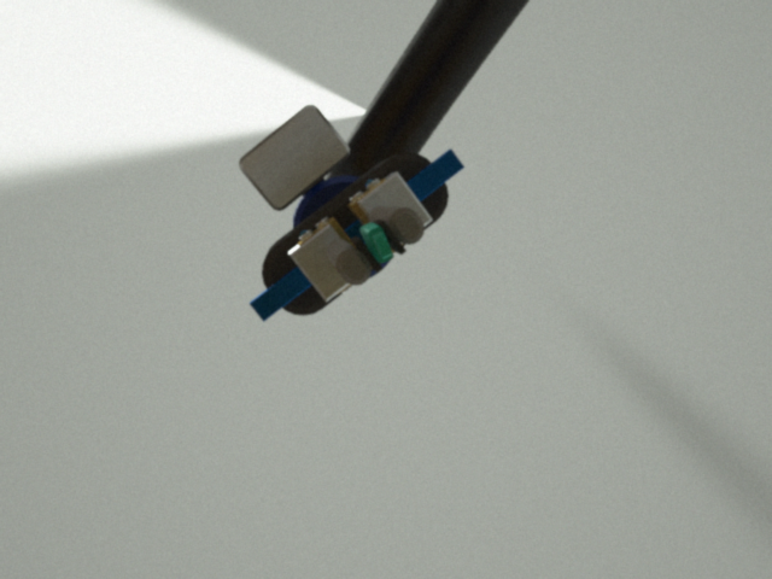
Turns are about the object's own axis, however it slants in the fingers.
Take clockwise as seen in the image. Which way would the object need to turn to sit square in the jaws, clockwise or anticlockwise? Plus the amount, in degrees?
Anticlockwise, 13.6°
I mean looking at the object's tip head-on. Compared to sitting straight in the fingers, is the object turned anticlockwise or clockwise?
Clockwise
